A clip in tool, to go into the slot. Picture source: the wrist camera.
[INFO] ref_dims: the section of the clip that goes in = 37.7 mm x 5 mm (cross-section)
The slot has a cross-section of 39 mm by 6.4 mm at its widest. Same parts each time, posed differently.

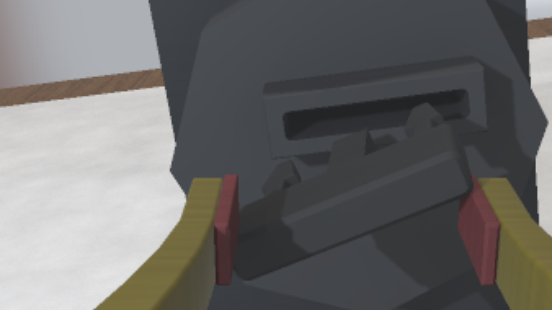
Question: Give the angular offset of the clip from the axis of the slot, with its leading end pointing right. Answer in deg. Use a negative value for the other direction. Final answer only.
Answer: +5.5
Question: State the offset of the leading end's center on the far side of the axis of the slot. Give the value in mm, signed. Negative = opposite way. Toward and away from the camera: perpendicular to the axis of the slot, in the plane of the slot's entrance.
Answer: +3.1
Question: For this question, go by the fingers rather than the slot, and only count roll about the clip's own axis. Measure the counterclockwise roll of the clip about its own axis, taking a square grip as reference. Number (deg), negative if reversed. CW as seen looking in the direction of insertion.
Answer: +25.4
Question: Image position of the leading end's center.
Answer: x=355, y=145
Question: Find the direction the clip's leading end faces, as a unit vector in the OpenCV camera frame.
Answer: [0.10, -0.30, 0.95]

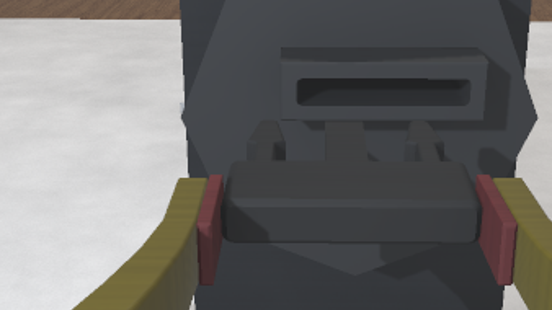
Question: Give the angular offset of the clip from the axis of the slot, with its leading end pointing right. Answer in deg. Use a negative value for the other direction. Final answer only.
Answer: +1.0
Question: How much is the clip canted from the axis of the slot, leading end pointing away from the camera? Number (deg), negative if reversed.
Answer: -1.9
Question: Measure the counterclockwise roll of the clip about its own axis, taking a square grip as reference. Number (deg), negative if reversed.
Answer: 0.0
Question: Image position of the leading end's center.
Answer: x=343, y=132
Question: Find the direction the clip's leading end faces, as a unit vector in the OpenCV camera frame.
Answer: [0.02, -0.39, 0.92]

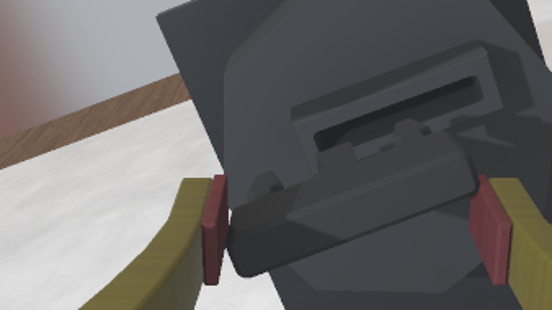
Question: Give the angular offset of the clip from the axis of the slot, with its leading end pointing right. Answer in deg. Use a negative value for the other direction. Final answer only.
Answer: -2.7
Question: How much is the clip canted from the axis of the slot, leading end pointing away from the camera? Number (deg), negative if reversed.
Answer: +6.0
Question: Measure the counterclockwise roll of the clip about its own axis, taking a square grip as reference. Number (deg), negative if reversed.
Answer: +21.1
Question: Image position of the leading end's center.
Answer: x=337, y=158
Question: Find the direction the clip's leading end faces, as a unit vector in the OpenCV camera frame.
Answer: [-0.02, -0.22, 0.97]

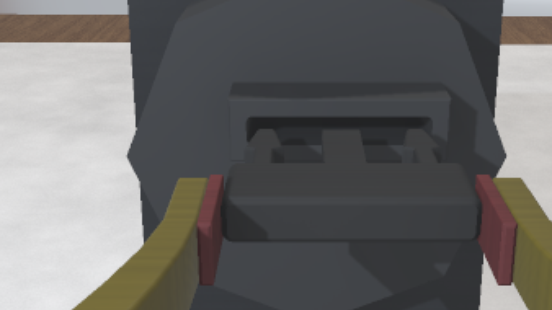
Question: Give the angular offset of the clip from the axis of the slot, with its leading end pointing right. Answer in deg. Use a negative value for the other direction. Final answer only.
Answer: 0.0
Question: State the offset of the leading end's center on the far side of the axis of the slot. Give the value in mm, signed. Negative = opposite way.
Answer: 0.0
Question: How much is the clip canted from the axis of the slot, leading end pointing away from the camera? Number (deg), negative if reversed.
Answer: 0.0
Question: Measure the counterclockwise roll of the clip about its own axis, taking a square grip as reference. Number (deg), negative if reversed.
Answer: 0.0
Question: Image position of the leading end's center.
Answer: x=340, y=140
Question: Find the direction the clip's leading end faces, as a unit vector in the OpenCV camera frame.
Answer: [0.00, -0.33, 0.94]

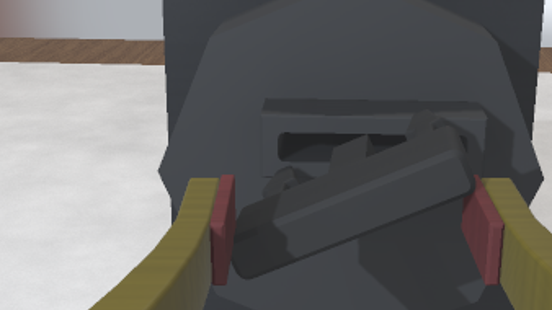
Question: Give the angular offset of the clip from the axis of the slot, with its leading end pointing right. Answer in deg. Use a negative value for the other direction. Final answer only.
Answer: +2.6
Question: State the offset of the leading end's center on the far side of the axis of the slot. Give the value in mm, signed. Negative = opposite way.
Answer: -0.7
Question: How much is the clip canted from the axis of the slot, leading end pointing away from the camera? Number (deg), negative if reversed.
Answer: +2.3
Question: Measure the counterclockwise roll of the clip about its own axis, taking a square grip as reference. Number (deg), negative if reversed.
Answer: +24.4
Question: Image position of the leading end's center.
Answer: x=355, y=151
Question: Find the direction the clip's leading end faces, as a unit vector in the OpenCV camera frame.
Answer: [0.09, -0.27, 0.96]

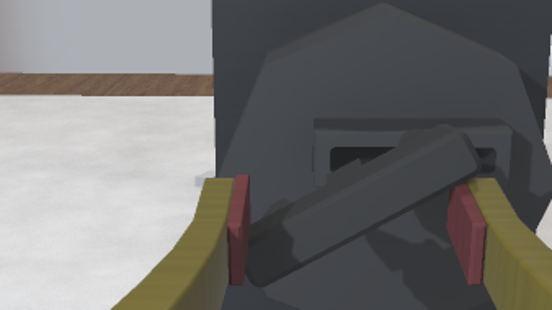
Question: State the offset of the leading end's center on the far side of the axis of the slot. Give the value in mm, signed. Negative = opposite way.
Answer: -8.8
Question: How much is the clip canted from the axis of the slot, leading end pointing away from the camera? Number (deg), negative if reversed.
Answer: +9.3
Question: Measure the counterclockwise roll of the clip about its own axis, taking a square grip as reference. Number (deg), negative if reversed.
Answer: +28.4
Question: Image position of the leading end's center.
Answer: x=348, y=177
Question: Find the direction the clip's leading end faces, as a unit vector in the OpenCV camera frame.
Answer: [0.01, -0.10, 0.99]
